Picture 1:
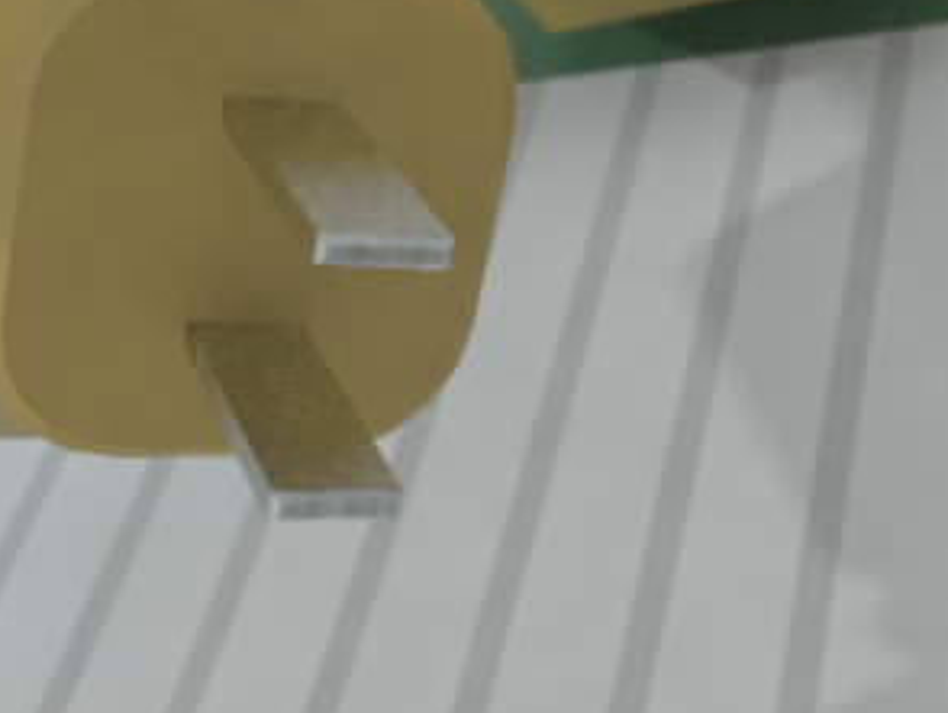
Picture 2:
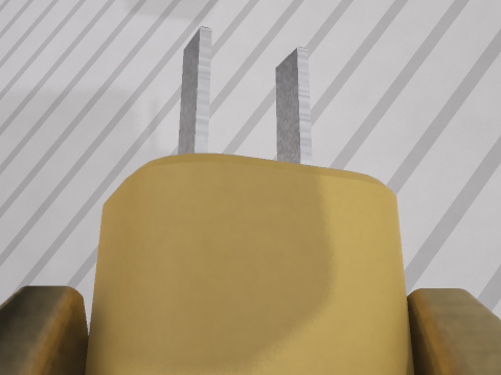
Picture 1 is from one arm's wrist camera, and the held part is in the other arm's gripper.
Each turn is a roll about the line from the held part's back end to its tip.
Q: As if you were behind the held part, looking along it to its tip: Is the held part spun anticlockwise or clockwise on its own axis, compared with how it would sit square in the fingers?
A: Clockwise
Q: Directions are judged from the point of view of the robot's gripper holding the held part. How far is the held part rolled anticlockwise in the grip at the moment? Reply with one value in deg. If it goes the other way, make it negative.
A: -22.5
